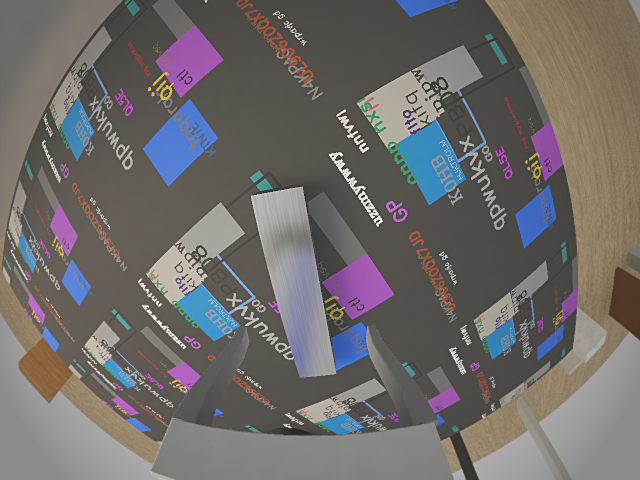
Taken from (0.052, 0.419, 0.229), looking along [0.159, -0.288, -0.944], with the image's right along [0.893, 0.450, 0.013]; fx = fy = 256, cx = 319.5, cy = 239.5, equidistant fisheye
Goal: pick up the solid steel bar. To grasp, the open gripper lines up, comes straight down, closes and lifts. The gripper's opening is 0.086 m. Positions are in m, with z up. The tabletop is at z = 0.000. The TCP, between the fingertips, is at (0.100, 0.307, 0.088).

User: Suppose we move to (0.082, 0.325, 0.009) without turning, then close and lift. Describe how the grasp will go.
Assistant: It swings in the fingers, since they grip too far from its center of mass.

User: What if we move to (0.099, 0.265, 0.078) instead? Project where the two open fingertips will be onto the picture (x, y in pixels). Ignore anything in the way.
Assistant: (235, 358) and (336, 360)

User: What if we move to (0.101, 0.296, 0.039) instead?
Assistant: (257, 309) and (352, 308)
